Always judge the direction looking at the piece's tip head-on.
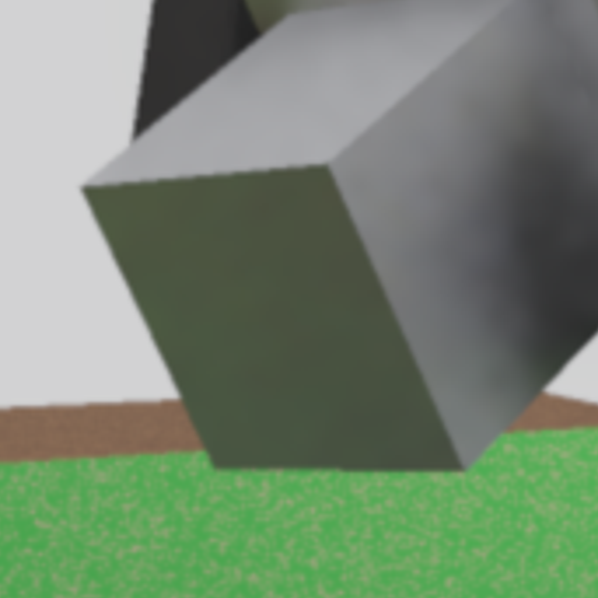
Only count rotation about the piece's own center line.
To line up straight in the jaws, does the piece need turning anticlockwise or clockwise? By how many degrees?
16° clockwise
